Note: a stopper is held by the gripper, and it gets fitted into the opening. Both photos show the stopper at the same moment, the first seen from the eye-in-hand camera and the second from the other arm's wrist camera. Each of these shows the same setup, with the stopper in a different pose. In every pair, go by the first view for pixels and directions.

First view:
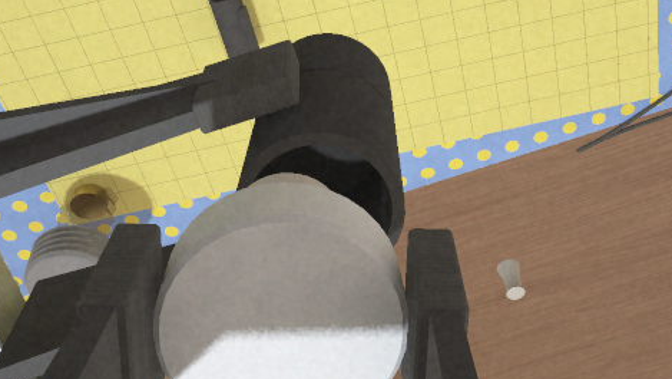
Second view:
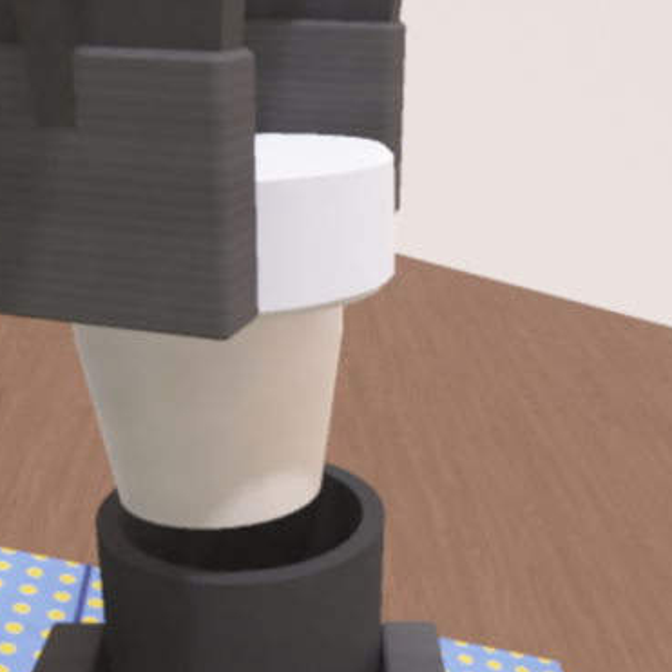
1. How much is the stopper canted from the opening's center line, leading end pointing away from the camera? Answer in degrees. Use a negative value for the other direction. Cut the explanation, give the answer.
3
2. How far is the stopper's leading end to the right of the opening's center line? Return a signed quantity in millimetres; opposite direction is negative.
-5.8
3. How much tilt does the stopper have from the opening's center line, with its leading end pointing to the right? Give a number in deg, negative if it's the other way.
-2

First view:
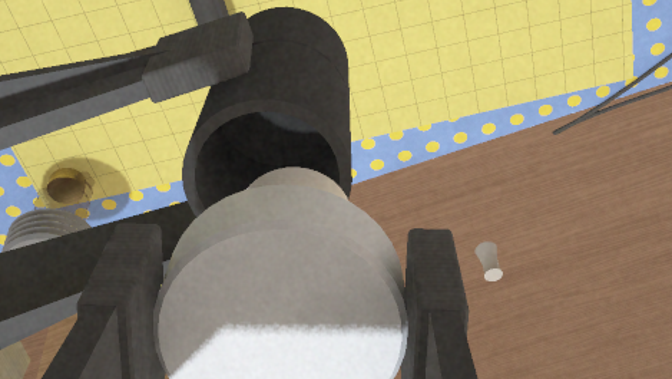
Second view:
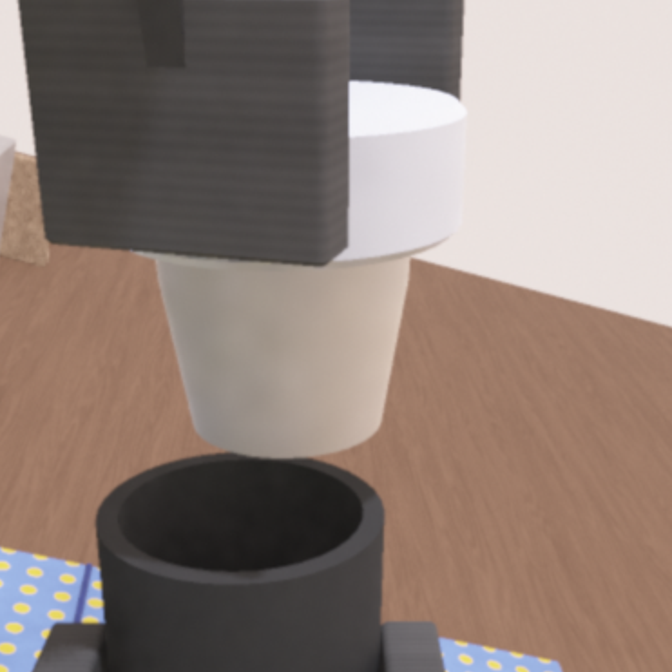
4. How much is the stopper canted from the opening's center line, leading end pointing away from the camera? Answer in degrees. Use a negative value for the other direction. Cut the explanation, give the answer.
1
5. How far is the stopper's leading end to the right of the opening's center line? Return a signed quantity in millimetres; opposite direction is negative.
6.1
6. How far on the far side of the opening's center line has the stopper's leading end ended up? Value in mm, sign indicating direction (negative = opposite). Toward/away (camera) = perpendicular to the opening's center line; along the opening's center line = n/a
2.9
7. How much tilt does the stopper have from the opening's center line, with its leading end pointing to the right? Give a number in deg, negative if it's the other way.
1

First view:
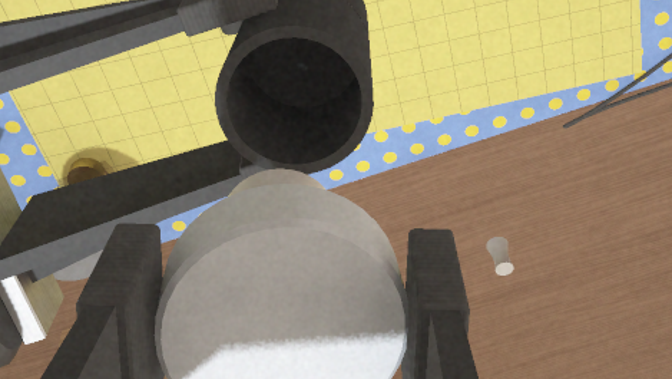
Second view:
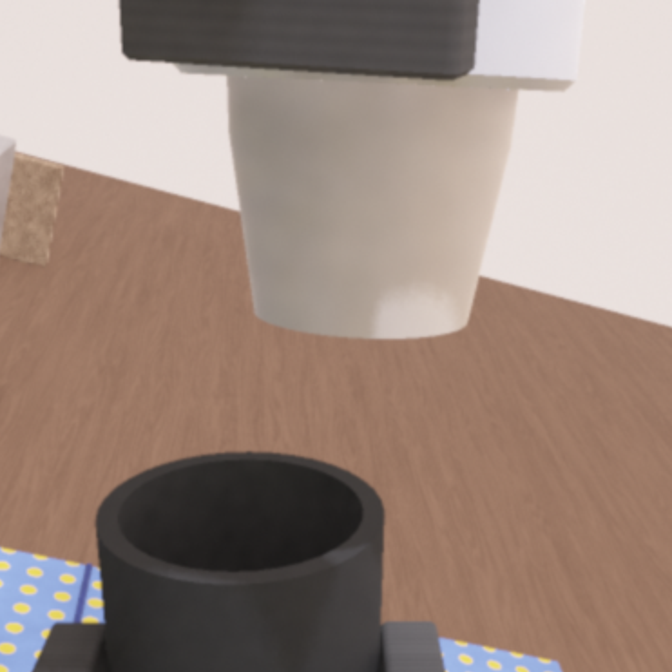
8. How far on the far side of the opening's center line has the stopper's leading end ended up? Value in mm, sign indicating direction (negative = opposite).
14.1
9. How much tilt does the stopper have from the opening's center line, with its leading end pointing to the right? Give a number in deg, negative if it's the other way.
-6

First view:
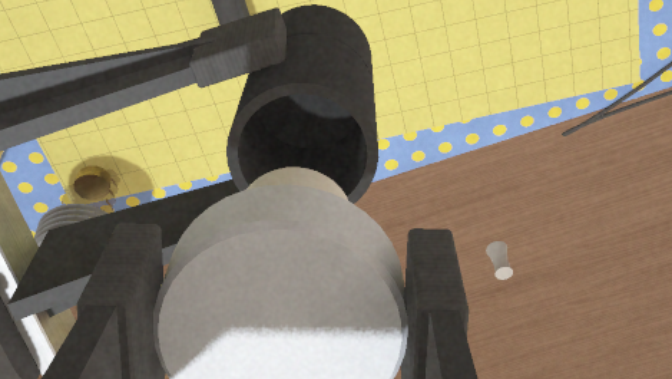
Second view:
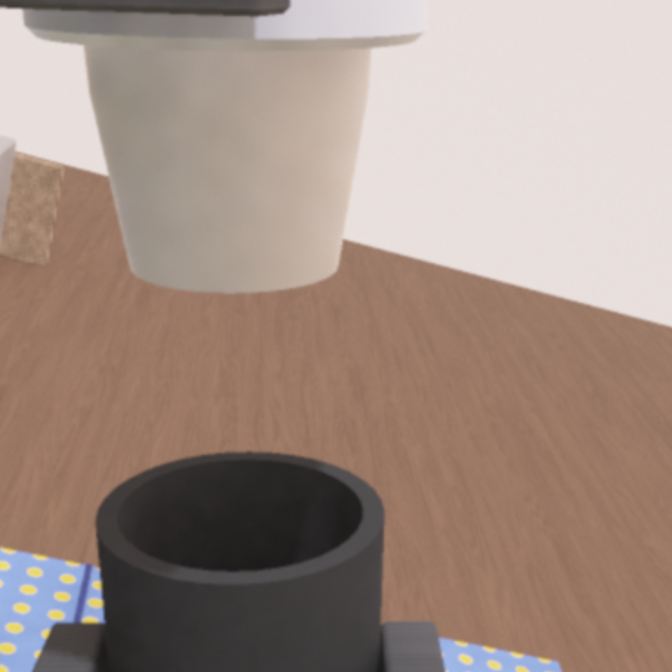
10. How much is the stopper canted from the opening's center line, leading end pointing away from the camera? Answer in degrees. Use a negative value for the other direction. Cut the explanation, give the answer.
0
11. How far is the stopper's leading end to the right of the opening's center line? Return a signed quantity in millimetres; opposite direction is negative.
0.0
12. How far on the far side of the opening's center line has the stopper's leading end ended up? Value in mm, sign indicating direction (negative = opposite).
0.0
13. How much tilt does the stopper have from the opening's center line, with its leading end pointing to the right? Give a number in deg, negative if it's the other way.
0

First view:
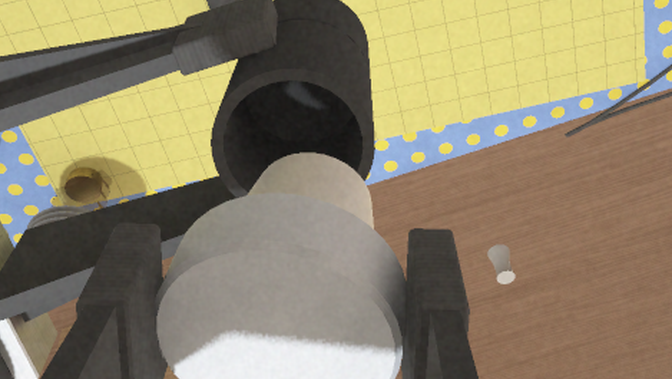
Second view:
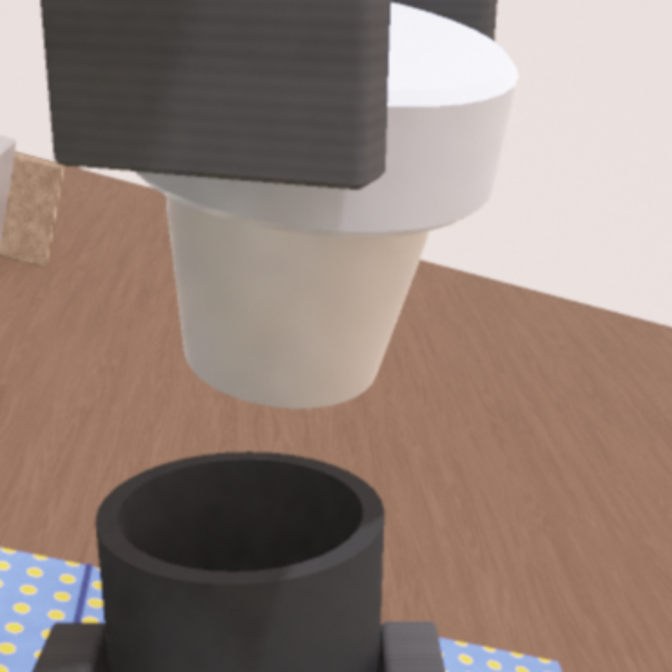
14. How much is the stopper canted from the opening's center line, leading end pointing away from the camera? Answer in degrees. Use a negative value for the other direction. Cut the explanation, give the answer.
-10
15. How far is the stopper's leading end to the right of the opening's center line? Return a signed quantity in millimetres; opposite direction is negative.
5.1
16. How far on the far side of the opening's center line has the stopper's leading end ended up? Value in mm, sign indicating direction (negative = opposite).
2.7
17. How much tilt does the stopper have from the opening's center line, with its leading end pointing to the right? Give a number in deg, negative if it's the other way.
6
